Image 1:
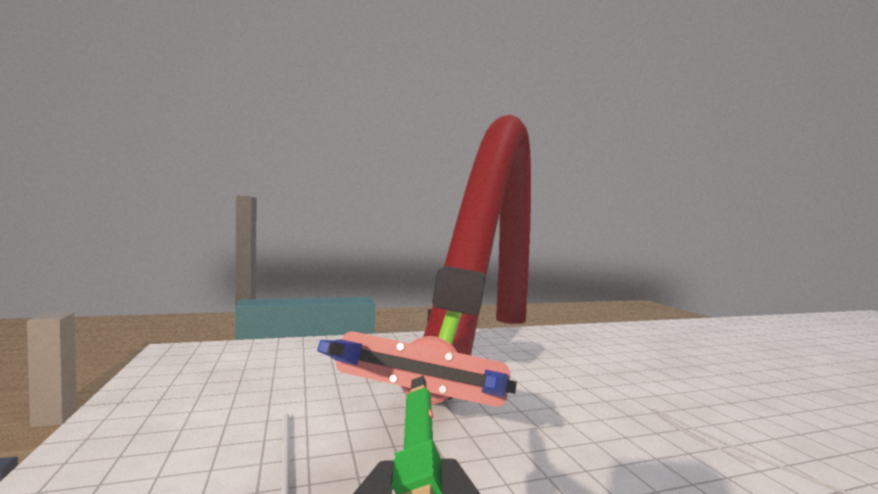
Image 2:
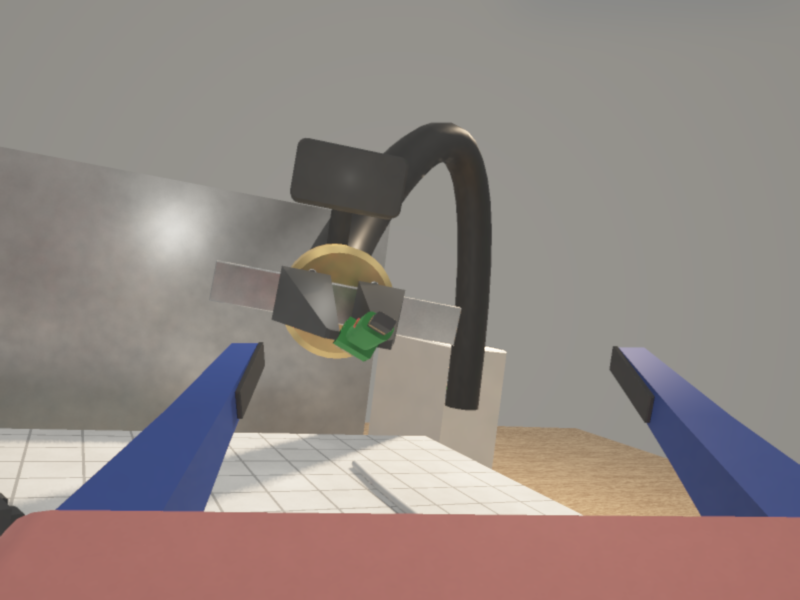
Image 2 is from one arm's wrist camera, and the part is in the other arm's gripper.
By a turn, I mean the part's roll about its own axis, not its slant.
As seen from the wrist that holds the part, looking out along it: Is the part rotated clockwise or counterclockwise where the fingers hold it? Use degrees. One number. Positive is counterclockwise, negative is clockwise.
21

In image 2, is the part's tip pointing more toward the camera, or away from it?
Toward
